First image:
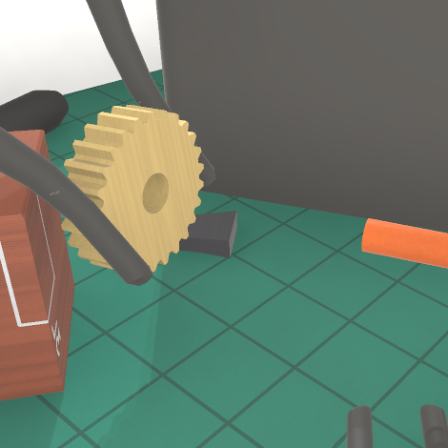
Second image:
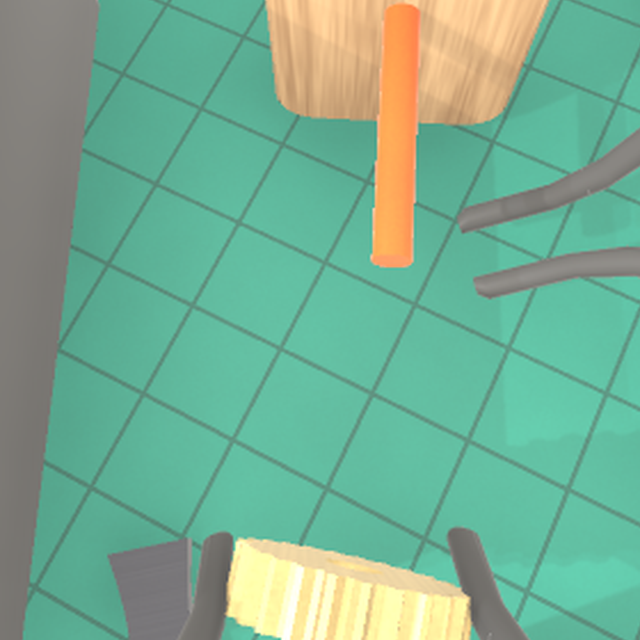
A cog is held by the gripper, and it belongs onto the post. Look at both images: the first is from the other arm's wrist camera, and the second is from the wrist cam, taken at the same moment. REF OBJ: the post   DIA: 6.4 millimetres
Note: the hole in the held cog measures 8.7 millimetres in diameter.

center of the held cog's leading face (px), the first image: [155, 193]
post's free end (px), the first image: [365, 234]
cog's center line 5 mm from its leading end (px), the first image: [136, 189]
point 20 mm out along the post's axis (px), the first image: [267, 215]
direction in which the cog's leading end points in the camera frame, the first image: [0.92, 0.17, -0.36]
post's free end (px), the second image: [391, 261]
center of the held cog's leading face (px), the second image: [354, 566]
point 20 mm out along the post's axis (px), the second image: [386, 386]
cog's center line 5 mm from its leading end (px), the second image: [347, 602]
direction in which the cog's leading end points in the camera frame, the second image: [0.21, -0.95, 0.22]
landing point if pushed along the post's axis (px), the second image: [369, 264]
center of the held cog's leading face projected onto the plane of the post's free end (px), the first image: [369, 235]
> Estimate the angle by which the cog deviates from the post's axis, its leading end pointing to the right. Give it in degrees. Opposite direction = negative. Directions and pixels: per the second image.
8
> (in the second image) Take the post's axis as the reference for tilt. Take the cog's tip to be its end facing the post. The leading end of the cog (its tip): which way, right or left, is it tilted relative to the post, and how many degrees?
Right, 8°
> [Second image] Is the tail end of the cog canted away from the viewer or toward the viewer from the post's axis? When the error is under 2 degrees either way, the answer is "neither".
away
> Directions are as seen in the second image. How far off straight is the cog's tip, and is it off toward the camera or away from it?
4°, toward the camera
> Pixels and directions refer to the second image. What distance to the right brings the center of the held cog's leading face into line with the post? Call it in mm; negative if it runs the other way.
4
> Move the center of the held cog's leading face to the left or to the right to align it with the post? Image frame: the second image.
right
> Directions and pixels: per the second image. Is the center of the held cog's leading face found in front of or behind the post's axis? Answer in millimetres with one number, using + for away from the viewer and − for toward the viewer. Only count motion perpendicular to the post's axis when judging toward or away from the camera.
2
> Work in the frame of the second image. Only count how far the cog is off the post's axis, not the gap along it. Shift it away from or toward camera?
Toward
